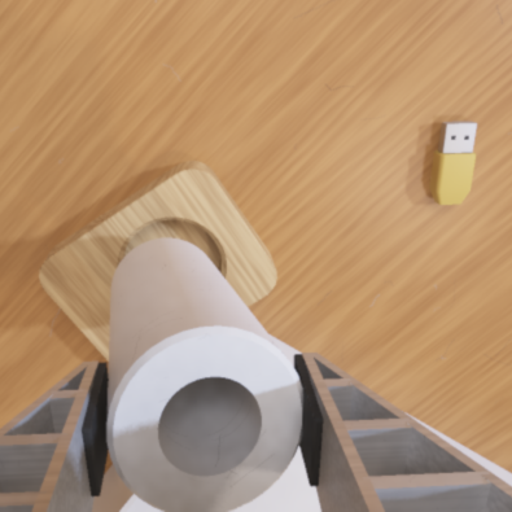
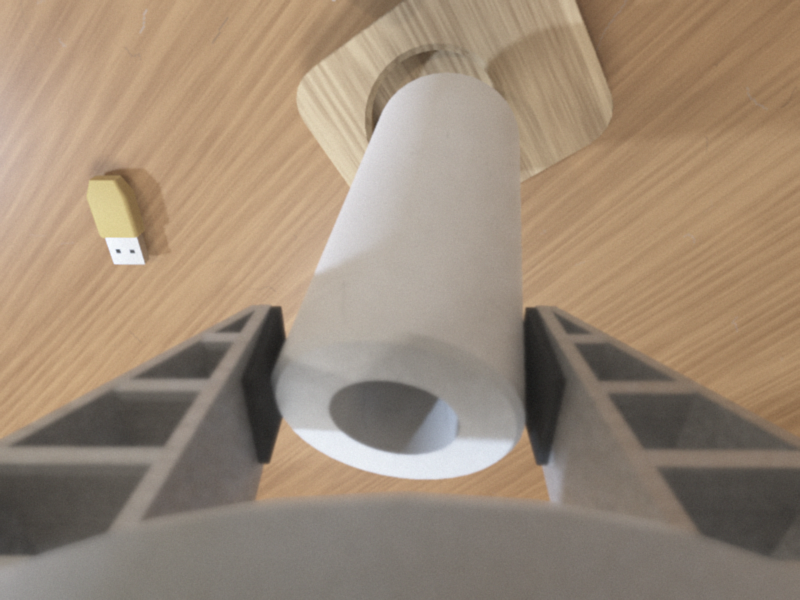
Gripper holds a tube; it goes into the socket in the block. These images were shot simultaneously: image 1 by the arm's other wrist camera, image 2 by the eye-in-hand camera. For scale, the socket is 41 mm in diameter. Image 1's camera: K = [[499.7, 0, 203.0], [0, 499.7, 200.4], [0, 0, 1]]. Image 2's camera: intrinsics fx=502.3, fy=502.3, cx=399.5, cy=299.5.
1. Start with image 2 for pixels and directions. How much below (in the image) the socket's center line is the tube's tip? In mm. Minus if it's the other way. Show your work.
Tip at (446, 145), socket at (436, 123)
Gap along the axis ≈ 20.9 mm
Pushed straight in, it lands at (441, 127)
Its miss has a component of 4.3 px down in the image
Scale that way ≈ 3.27 px/mm
Offset = 4.3 / 3.27 = 1.3 mm
=> 1.3
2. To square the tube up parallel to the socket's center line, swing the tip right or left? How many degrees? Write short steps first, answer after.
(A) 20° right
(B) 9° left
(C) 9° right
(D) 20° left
Tip at (446, 145)
50 mm back along its center line: (424, 259)
If it were straight, that would be at (464, 217)
The difference has a component of 37.2 px left
At about 4.91 px/mm, that's 37.2 / 4.91 = 7.6 mm
Its rear end leans asin(7.6 / 50) = 9° that way, so its tip points right
=> B
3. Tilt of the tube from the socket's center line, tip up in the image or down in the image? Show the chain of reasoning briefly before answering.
Tip at (446, 145)
50 mm back along its center line: (424, 259)
If it were straight, that would be at (464, 217)
The difference has a component of 46.0 px down in the image
At about 4.46 px/mm, that's 46.0 / 4.46 = 10.3 mm
Its rear end leans asin(10.3 / 50) = 12° that way, so its tip points up in the image
=> Up
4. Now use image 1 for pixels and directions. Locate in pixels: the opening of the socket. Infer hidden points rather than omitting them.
(172, 268)
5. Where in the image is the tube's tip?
(165, 290)
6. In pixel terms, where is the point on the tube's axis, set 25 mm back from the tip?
(173, 314)
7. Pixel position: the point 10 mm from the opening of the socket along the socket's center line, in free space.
(171, 279)
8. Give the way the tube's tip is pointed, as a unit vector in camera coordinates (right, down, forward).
[-0.17, -0.12, 0.98]
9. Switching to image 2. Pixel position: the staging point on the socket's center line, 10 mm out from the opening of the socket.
(437, 131)
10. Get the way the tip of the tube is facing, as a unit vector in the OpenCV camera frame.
[0.16, -0.69, 0.70]
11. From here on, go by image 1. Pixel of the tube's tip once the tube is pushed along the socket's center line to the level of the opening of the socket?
(167, 265)
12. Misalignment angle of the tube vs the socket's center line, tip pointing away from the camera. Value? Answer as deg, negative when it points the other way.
13
